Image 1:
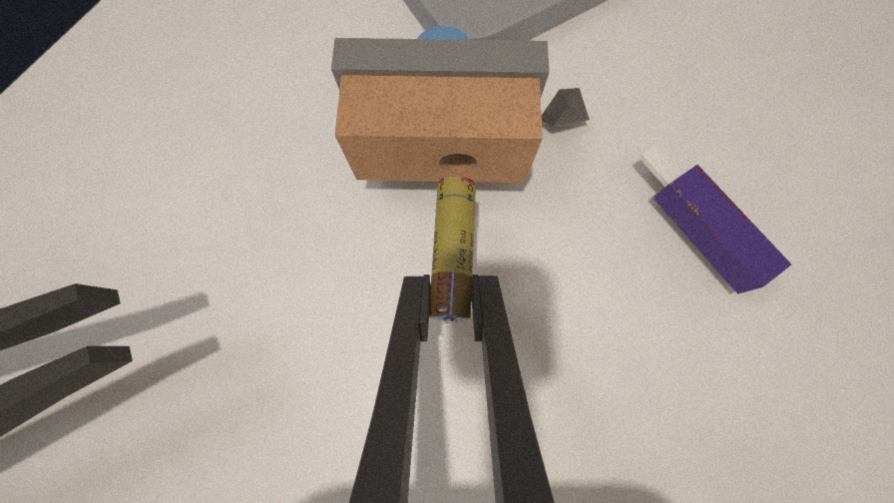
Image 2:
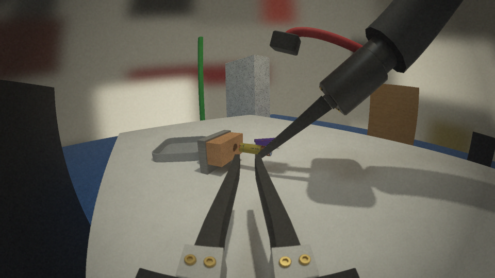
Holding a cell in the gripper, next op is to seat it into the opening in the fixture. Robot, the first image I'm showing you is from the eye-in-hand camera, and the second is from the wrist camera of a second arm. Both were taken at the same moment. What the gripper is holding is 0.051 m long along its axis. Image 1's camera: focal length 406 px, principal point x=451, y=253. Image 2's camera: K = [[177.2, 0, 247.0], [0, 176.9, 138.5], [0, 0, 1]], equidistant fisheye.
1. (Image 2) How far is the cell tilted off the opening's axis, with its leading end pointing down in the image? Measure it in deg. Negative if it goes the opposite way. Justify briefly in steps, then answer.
Leading end at x=240, y=147
50 mm back along its center line: x=271, y=151
If it were straight, that would be at x=271, y=150
The difference has a component of 0.6 px down in the image
At about 0.69 px/mm, that's 0.6 / 0.69 = 0.9 mm
Its rear end leans asin(0.9 / 50) = 1° that way, so its leading end points up in the image
So: -1
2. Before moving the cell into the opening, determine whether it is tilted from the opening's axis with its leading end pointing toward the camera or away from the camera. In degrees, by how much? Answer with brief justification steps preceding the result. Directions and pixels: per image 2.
If it were straight, the cell would be seen about 65° from end-on
It's seen about 63° from end-on
Its rear end leans 65 - 63 = 2° toward the camera, so its leading end points away from the camera
So: 2° away
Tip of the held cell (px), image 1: x=456, y=183
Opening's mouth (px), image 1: x=458, y=163
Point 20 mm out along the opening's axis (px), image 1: x=457, y=212
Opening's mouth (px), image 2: x=235, y=148
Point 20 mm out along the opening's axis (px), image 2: x=246, y=149
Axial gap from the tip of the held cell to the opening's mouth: 9.7 mm
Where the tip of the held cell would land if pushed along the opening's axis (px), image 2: x=235, y=146
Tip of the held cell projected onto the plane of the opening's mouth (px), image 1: x=457, y=160
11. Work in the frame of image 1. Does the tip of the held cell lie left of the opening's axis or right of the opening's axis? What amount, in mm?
0.4 mm left
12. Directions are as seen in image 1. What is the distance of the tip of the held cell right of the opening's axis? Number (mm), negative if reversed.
-0.4
